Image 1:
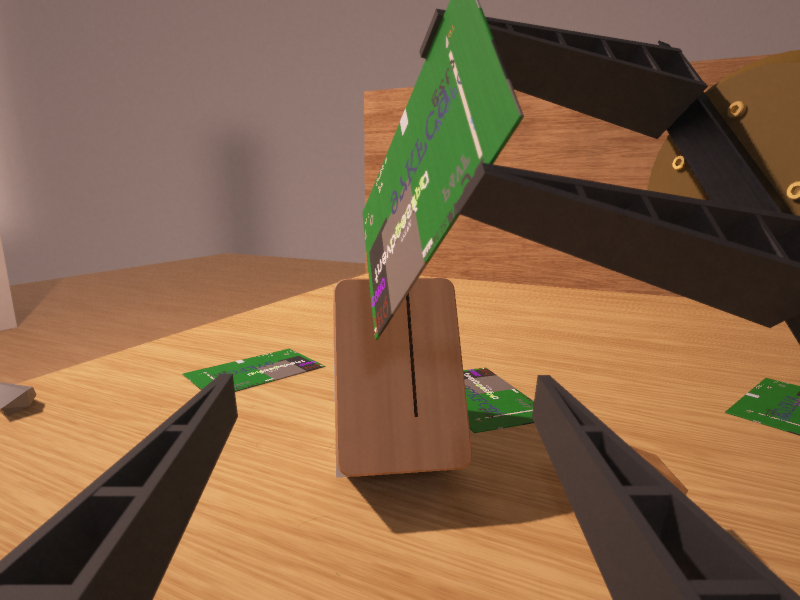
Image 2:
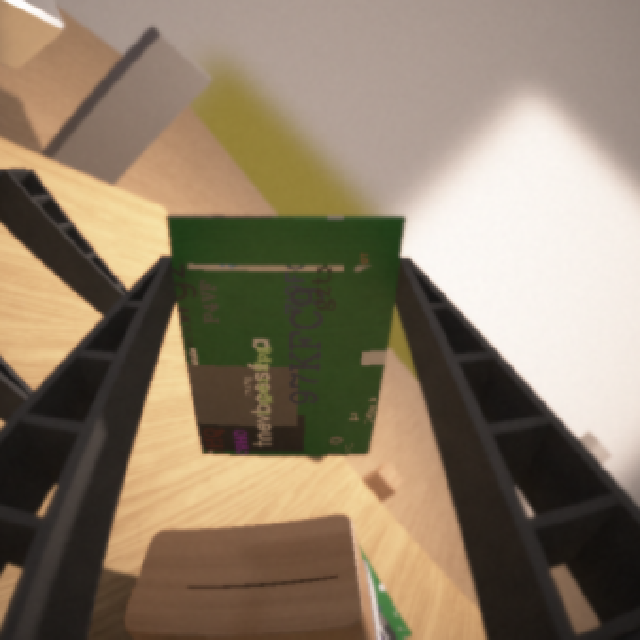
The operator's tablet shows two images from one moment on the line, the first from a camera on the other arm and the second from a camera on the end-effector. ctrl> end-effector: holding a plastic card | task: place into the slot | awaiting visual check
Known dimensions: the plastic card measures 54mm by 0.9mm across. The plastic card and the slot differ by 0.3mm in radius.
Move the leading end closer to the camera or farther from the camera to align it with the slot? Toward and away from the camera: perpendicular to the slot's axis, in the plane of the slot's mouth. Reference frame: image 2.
closer
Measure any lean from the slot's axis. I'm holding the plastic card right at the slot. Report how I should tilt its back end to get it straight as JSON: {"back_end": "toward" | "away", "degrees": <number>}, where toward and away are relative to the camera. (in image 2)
{"back_end": "away", "degrees": 18}
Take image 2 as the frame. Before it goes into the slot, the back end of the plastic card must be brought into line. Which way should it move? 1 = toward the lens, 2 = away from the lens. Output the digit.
2
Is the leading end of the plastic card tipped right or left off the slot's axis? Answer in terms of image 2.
left
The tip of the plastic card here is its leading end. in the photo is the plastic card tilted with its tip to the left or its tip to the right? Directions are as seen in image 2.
left
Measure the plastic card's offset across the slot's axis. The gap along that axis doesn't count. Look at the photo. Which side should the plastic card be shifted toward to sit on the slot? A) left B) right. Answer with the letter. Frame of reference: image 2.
A
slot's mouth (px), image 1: (411, 351)
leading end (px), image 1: (369, 271)
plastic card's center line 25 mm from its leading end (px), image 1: (392, 224)
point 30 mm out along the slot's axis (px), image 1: (422, 333)
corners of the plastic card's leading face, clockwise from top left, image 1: (362, 215), (364, 216), (377, 336), (374, 336)
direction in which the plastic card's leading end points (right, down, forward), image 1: [-0.34, 0.52, 0.78]
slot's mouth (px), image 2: (259, 585)
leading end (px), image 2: (285, 456)
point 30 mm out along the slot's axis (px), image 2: (234, 534)
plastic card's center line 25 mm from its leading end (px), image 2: (285, 407)
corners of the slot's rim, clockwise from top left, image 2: (188, 586), (335, 575), (335, 578), (187, 589)
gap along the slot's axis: 0.0447 m
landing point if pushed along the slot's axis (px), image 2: (313, 540)
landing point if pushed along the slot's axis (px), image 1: (363, 310)
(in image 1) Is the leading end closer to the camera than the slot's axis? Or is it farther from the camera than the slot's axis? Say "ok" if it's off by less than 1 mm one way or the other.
farther
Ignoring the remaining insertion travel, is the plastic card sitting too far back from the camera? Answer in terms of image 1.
Yes.
